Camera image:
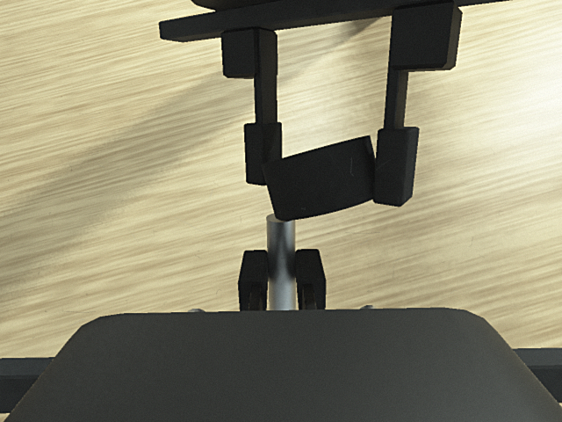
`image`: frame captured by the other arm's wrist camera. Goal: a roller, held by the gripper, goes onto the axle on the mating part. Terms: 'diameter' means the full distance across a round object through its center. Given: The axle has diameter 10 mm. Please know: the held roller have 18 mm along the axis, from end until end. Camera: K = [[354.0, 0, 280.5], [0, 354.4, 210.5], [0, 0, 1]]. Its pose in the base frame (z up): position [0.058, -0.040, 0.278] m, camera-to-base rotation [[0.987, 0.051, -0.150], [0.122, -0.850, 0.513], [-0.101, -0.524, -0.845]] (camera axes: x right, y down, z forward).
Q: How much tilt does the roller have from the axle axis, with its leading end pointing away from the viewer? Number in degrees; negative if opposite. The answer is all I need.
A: -11
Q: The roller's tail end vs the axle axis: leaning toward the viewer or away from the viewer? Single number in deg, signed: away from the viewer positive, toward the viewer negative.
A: 11
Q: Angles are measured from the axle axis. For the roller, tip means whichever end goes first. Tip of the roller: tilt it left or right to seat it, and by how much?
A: Left by 15°
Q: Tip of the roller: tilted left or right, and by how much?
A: Right by 15°
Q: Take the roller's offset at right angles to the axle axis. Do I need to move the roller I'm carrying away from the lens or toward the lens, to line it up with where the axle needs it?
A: I need to move it away from the lens.
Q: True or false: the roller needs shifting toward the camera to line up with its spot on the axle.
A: False
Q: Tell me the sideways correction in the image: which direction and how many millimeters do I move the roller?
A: Left, 16 mm
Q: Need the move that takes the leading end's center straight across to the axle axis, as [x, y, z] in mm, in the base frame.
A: [-16.0, 1.9, -1.9]
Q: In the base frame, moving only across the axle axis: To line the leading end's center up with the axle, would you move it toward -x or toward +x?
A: -x
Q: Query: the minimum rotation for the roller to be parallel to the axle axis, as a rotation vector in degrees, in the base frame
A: [10, 12, -10]
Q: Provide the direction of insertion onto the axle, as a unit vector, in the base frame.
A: [0.02, -0.64, -0.77]
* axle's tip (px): [280, 217]
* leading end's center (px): [328, 205]
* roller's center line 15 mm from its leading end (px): [316, 160]
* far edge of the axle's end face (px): [281, 212]
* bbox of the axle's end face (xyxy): [266, 212, 295, 222]
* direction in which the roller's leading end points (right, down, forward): [0.26, 0.96, 0.11]
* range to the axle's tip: 12.1 cm
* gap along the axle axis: 6 mm
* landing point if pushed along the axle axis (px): [327, 221]
